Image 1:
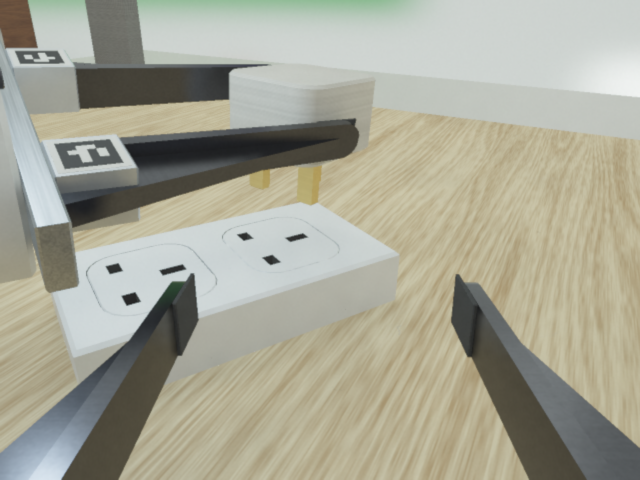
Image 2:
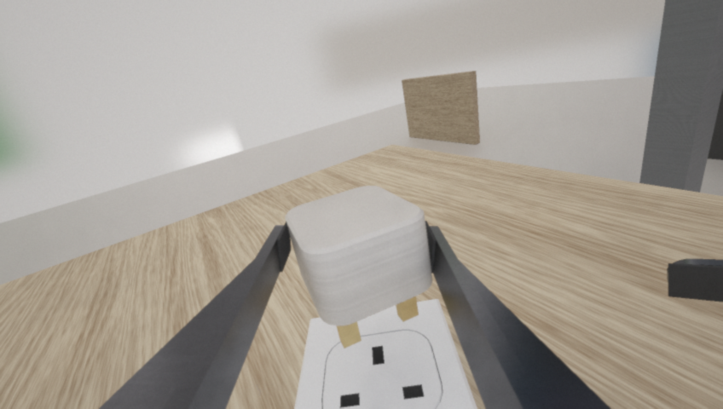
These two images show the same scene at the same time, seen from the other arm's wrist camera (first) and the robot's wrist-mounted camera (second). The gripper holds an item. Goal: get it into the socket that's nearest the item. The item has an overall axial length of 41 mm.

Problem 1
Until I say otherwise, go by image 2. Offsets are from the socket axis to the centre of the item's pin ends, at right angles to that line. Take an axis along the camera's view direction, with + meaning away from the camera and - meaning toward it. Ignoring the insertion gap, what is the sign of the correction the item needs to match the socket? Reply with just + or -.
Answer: -

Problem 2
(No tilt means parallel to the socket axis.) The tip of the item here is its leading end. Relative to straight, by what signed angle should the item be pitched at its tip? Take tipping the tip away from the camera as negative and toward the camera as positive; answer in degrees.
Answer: -3°

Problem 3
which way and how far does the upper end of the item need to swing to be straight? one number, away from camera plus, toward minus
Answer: -3°

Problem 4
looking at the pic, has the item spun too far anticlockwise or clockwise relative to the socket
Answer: anticlockwise

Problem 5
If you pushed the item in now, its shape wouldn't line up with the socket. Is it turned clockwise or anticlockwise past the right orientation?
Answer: It's turned anticlockwise past it.

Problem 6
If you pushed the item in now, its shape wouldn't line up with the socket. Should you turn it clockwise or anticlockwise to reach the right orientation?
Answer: Turn it clockwise.
